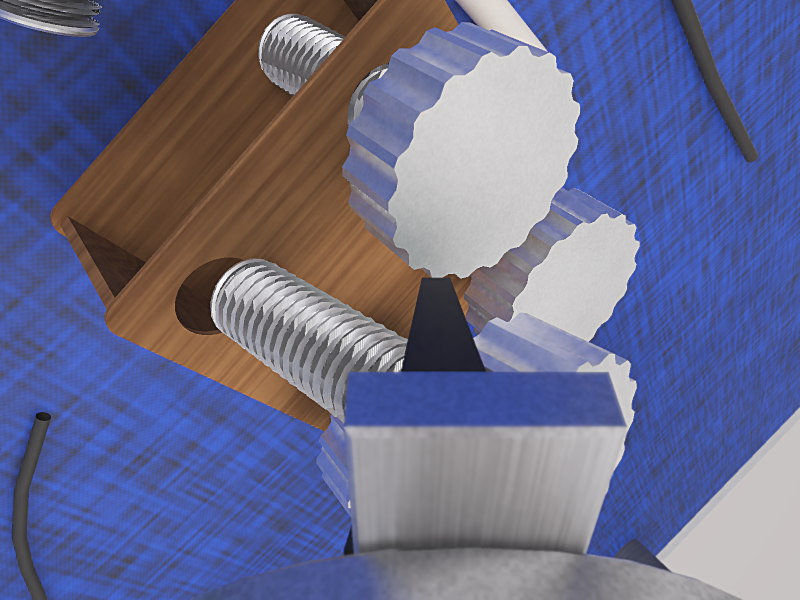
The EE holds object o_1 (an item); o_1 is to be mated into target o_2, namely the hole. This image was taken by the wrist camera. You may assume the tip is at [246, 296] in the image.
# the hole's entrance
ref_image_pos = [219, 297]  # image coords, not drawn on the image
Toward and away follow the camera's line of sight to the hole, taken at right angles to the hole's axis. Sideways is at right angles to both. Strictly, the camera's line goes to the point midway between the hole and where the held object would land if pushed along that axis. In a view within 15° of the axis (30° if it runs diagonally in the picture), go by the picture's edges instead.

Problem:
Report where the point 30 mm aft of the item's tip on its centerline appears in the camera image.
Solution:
[329, 350]

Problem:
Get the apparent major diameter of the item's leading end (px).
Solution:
79 px

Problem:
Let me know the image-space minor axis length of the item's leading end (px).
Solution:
60 px

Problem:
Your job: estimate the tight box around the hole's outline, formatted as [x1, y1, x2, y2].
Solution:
[174, 257, 261, 335]

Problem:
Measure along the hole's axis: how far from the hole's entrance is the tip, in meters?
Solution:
0.003 m

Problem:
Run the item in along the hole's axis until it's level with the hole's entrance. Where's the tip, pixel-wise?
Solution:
[240, 289]

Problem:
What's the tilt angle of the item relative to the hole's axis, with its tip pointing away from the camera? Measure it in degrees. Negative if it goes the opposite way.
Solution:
+2
